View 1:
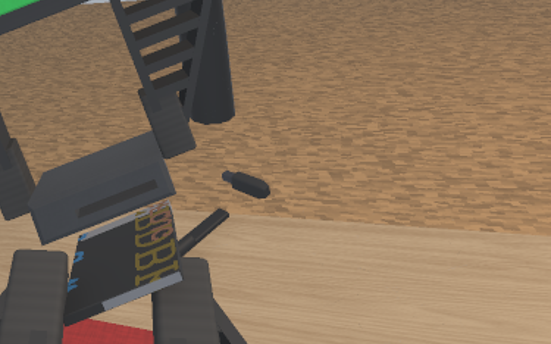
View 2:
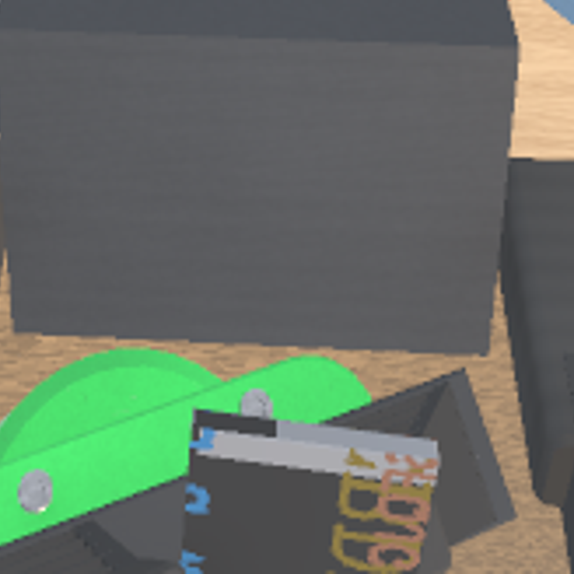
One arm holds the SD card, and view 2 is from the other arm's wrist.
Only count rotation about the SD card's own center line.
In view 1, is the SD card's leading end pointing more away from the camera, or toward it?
Away

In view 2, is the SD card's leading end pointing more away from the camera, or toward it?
Toward

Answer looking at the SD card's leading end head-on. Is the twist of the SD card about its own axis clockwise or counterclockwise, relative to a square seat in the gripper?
Clockwise
